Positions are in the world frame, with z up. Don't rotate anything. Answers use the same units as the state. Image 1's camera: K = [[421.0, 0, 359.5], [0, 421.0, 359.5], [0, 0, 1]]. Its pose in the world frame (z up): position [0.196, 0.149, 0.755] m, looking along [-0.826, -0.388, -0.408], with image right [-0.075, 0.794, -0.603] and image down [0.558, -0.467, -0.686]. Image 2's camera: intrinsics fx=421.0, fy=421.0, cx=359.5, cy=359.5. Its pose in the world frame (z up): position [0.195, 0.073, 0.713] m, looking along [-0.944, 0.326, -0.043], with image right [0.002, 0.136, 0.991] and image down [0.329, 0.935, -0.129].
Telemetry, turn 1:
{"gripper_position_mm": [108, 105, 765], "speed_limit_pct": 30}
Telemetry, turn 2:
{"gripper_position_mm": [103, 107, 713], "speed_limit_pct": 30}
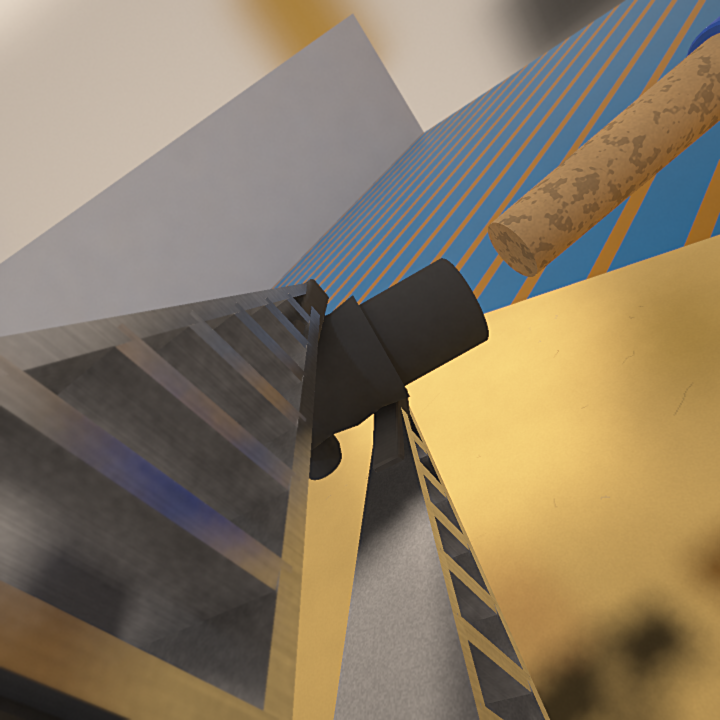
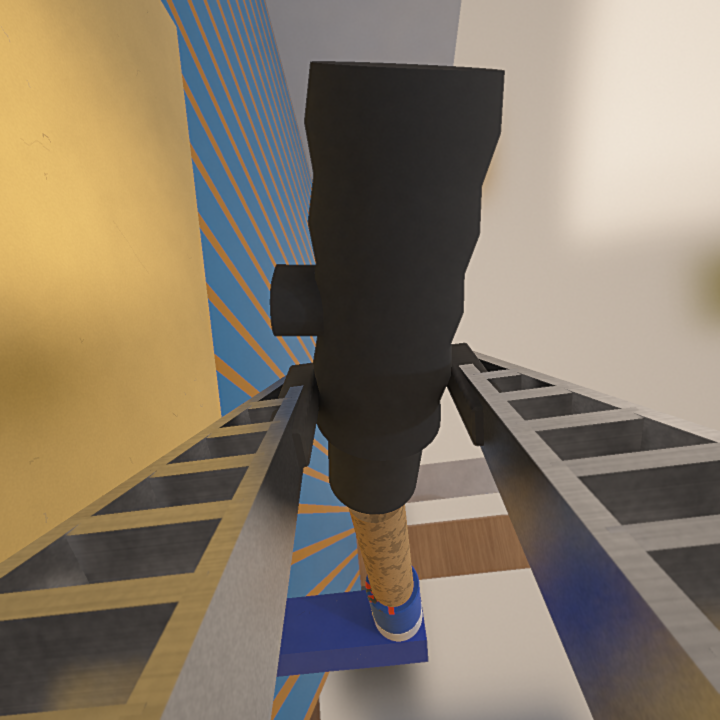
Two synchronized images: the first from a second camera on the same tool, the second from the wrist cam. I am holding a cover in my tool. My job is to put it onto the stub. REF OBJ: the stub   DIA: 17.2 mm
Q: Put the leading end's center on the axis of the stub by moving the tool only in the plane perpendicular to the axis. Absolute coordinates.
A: [98, 105, 712]
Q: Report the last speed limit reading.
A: 30%
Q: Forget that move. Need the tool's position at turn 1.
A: [108, 105, 765]
